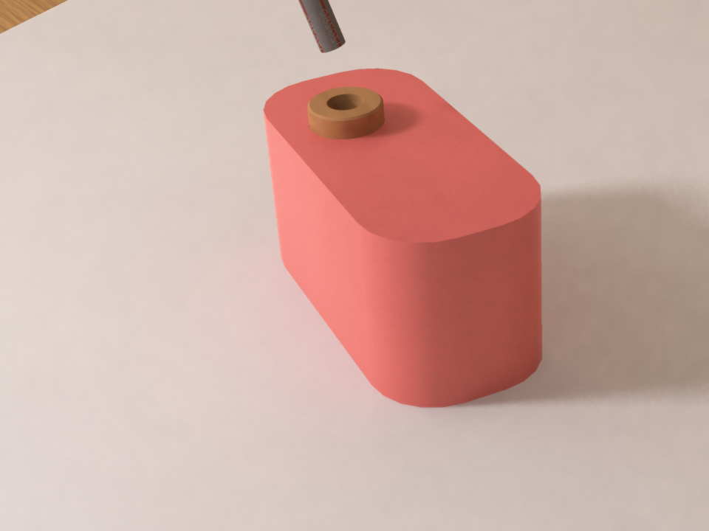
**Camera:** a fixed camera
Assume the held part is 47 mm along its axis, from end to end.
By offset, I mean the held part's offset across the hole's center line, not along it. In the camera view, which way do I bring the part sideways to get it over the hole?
To the right
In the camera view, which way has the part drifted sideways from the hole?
To the left
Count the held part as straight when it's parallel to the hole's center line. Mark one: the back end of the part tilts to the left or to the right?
left
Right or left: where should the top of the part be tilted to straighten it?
right
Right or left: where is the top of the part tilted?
left
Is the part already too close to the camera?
No
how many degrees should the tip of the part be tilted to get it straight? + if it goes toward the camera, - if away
-7°
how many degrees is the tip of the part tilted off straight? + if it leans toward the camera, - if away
+7°
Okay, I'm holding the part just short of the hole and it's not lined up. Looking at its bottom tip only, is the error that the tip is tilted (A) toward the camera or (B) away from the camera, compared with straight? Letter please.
A
